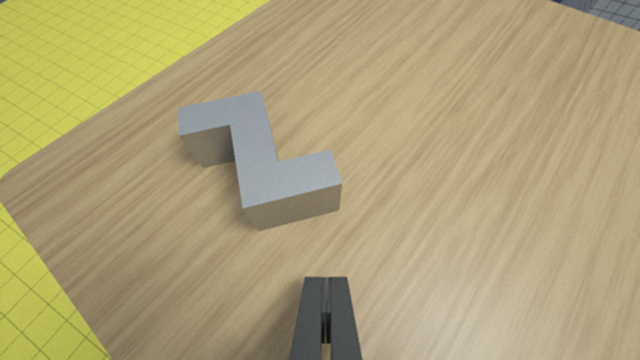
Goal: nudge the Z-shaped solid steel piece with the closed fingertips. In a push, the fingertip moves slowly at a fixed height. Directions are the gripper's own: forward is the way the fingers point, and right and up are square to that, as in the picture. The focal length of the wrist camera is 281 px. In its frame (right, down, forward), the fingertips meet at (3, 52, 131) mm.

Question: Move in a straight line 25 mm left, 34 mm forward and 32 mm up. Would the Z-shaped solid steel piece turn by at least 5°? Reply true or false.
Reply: false
